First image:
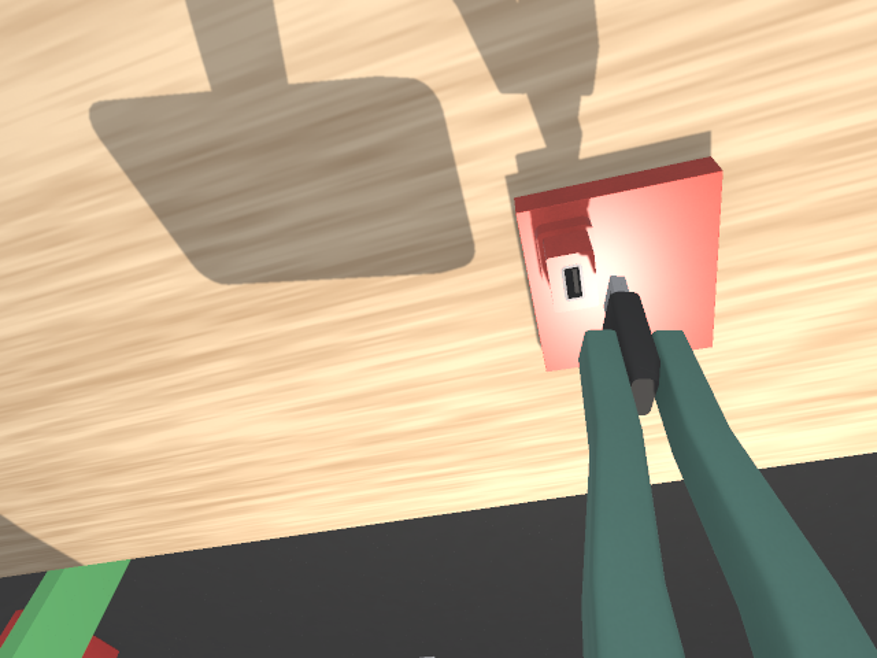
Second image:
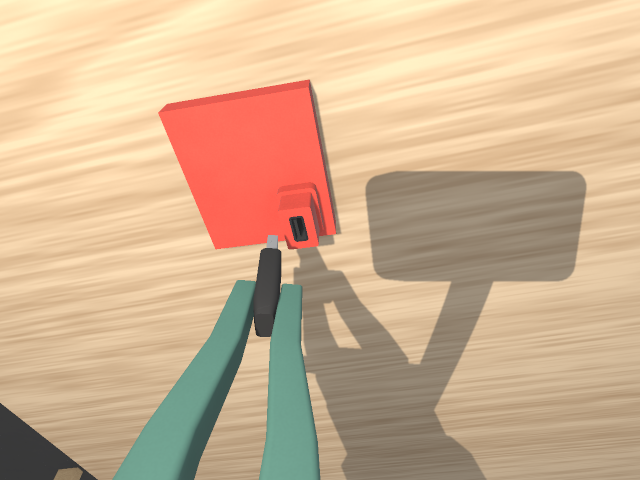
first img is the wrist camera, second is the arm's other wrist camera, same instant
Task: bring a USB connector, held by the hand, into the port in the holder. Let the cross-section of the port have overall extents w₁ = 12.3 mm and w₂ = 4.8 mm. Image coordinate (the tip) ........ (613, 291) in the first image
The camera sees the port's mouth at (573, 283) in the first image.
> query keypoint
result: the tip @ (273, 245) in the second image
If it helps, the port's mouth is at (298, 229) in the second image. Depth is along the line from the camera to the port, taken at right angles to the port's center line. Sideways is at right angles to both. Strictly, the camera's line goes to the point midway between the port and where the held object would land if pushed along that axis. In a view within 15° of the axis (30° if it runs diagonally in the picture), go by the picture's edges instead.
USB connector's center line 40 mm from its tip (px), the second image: (265, 313)
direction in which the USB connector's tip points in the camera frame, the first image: [0.09, -0.62, 0.78]
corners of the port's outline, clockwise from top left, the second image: (290, 218), (301, 217), (306, 238), (296, 240)
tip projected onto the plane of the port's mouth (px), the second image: (275, 233)
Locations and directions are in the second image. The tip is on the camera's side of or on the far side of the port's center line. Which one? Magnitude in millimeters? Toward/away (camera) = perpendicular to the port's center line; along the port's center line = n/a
far side, 4.4 mm
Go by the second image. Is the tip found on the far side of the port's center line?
yes
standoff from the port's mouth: 9.1 mm
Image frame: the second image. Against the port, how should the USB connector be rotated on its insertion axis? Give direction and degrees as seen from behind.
Anticlockwise 14.0°
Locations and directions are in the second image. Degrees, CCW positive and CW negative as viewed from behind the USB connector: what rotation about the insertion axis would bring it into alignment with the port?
14.0°
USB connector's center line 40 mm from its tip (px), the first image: (637, 381)
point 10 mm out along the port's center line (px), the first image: (577, 301)
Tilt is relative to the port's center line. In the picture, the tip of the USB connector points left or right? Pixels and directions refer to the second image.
left
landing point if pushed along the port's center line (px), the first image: (608, 275)
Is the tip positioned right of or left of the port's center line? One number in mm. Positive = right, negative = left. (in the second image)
-10.4
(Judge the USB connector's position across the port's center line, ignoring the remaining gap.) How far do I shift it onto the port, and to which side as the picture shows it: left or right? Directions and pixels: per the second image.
10.4 mm to the right
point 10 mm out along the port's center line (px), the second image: (297, 242)
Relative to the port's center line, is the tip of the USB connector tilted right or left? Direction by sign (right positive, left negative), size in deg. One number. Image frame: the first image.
2.2
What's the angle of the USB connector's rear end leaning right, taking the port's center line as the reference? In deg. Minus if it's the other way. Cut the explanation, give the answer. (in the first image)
-2.2
